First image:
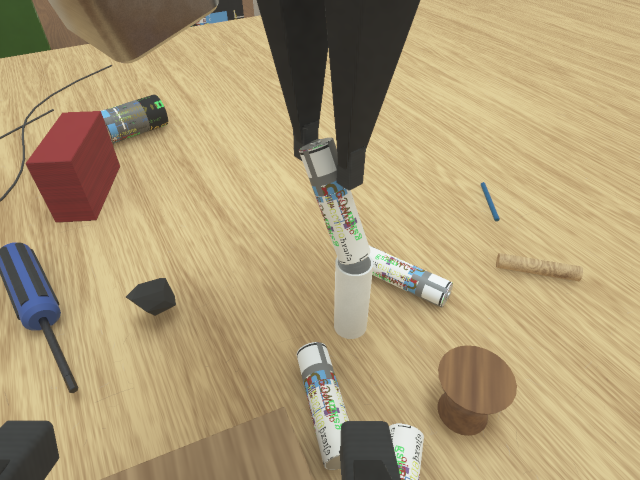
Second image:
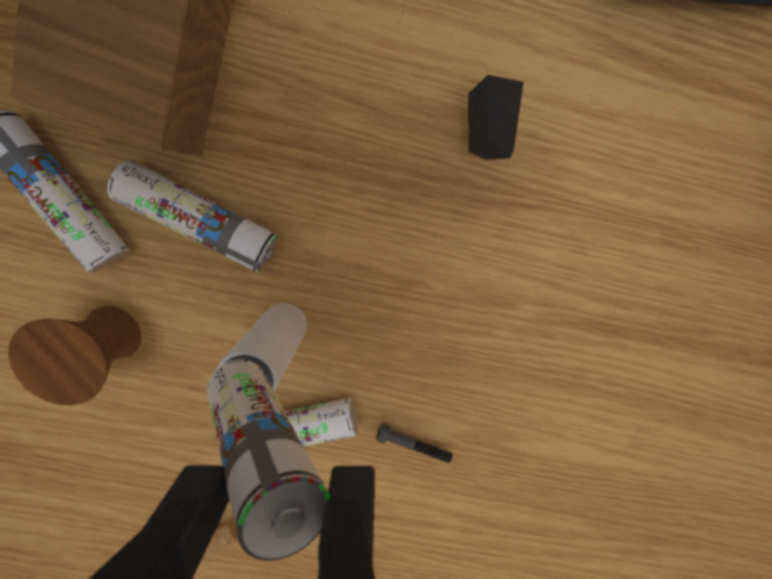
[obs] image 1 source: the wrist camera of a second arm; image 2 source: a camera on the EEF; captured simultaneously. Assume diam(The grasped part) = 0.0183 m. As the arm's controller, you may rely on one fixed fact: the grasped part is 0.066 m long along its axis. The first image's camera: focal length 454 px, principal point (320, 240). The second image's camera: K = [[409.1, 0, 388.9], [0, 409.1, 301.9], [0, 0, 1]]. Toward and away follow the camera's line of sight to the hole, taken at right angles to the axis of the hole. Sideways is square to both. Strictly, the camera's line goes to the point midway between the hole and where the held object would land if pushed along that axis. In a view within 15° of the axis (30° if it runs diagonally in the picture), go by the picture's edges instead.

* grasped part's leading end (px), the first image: (354, 256)
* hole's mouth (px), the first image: (354, 262)
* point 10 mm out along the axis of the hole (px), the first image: (355, 249)
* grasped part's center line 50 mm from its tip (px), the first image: (325, 171)
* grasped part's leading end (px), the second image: (237, 385)
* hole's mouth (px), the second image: (246, 379)
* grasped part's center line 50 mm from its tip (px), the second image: (270, 474)
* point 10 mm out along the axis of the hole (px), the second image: (236, 394)
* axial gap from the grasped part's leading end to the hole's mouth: 6.2 mm
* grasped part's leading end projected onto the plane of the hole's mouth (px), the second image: (243, 376)
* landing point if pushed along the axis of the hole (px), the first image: (354, 264)
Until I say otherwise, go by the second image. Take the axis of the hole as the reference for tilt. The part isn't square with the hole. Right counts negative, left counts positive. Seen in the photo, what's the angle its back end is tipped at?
-21°
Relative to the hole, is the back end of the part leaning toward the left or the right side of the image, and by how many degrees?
Toward the right side, 21 degrees
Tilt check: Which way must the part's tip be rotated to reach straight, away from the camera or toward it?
The tip must be rotated 18° toward the camera.
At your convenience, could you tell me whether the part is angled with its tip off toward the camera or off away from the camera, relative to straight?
Away
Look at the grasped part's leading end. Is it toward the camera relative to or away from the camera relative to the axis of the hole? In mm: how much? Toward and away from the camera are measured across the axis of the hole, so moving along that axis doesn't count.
toward, 0.3 mm
